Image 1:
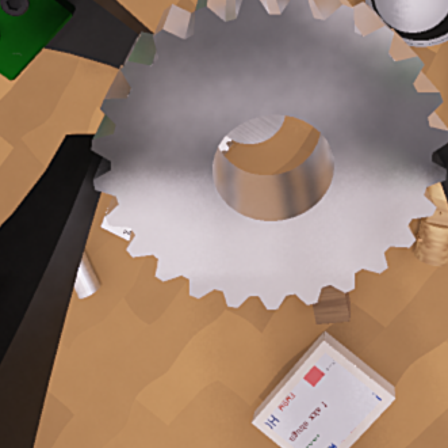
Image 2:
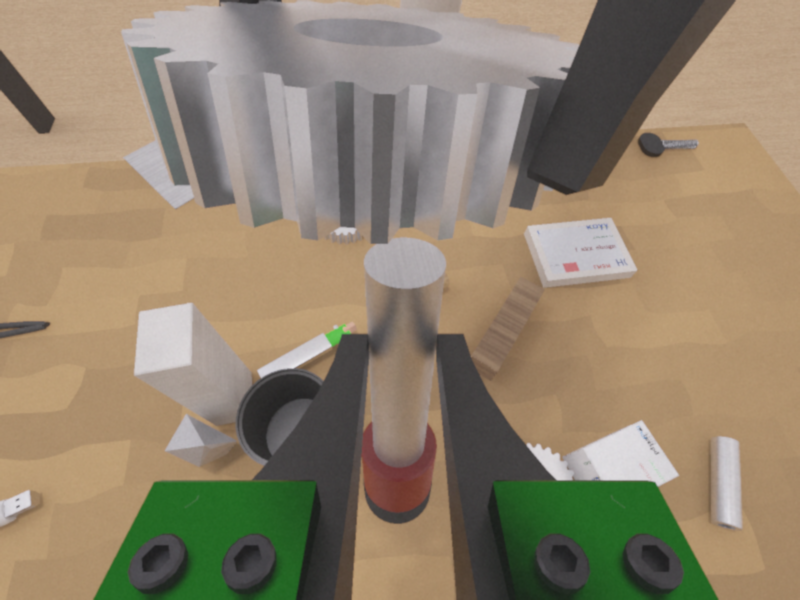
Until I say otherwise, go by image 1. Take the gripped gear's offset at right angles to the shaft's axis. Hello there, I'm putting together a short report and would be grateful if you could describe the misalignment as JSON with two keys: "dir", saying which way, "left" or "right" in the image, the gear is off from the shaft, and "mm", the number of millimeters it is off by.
{"dir": "right", "mm": 3}
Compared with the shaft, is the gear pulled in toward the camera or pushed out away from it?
Pulled in
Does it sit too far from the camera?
No.
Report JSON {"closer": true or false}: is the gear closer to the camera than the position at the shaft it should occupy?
{"closer": true}
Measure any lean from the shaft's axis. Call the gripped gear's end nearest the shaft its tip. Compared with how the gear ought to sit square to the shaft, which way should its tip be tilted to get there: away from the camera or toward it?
Away from the camera
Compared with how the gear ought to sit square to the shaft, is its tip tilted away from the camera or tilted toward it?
Toward it
